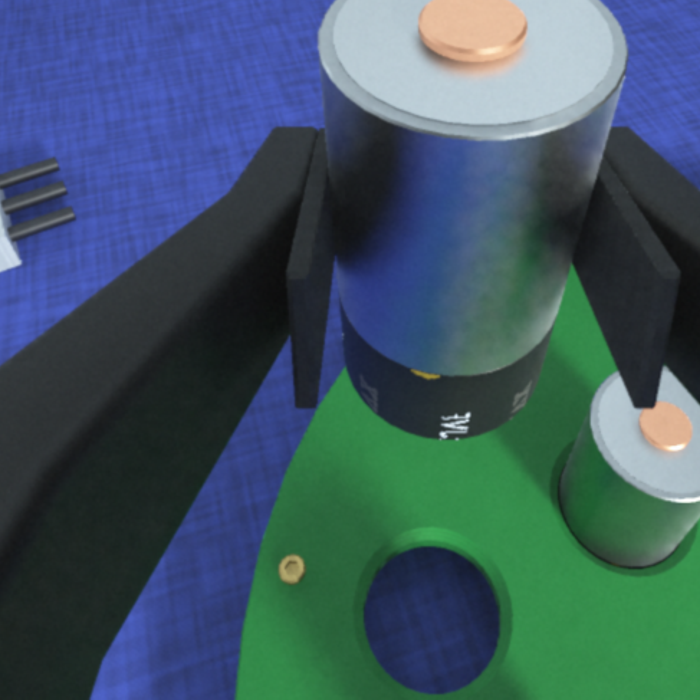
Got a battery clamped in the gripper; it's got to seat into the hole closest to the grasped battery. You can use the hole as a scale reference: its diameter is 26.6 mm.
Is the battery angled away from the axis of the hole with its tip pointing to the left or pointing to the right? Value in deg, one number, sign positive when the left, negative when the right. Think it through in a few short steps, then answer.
Tip at [442, 347]
50 mm back along its center line: [471, 31]
If it were straight, that would be at [473, 31]
The difference has a component of 1.9 px to the left
At about 11.9 px/mm, that's 1.9 / 11.9 = 0.2 mm
Its rear end leans asin(0.2 / 50) = 0° that way
=> 0
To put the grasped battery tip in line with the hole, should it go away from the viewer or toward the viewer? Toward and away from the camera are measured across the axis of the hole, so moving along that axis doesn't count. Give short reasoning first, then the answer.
Tip at [442, 347], hole at [432, 609]
Gap along the axis ≈ 74.0 mm
Pushed straight in, it lands at [422, 541]
Its miss has a component of 65.7 px away from the viewer
Scale that way ≈ 5.44 px/mm
Offset = 65.7 / 5.44 = 12.1 mm
=> toward
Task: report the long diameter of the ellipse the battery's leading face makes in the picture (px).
197 px
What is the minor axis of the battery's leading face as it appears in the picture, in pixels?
171 px
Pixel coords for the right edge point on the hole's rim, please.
[502, 623]
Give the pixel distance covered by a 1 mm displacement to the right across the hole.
5.3
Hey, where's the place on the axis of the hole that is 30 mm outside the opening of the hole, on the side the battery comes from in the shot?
[440, 558]
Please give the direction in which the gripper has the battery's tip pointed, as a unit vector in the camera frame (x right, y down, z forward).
[0.00, 0.69, 0.72]
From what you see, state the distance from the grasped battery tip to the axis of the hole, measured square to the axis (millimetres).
12.6 mm
